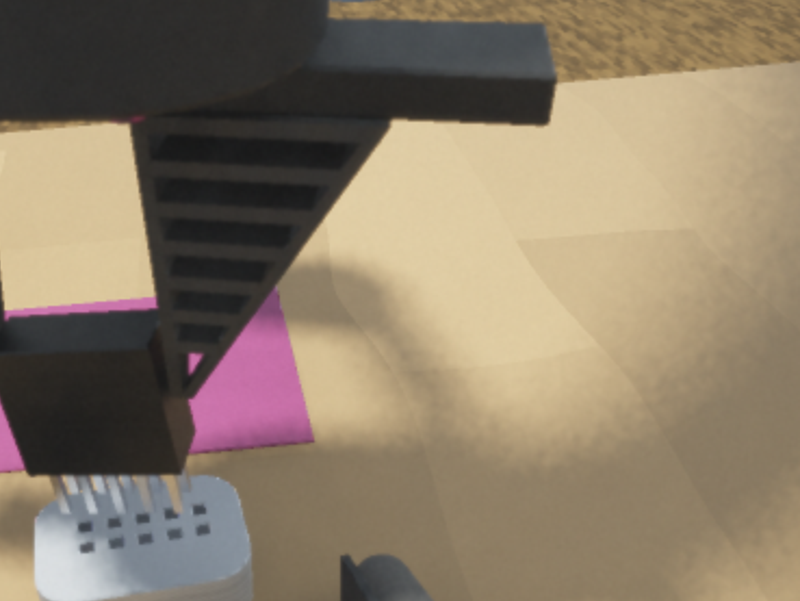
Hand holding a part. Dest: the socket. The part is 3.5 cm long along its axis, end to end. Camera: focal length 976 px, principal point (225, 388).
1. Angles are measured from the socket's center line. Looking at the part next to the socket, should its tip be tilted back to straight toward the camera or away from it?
Its tip should be tilted back away from the camera.

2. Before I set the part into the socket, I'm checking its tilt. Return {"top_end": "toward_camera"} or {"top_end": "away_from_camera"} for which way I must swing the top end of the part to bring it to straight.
{"top_end": "toward_camera"}

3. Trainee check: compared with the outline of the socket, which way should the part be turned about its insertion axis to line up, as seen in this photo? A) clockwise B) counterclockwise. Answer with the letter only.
B

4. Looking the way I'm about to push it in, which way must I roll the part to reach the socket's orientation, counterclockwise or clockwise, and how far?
Counterclockwise, 20°.

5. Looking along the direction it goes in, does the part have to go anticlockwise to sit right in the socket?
Yes

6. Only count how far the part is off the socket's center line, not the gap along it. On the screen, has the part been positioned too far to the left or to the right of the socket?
It has been positioned too far to the left.

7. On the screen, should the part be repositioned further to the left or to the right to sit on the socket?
It should be repositioned further to the right.

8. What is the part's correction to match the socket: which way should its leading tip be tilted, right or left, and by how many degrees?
Left, 6 degrees

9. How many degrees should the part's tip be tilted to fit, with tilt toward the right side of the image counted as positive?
-6°
